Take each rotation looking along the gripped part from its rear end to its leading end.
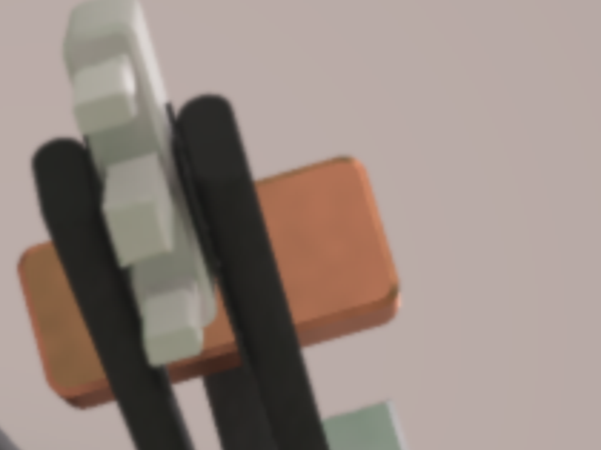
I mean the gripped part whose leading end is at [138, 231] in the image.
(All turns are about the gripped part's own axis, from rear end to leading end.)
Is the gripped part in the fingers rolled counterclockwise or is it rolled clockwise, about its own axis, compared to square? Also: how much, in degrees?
0°
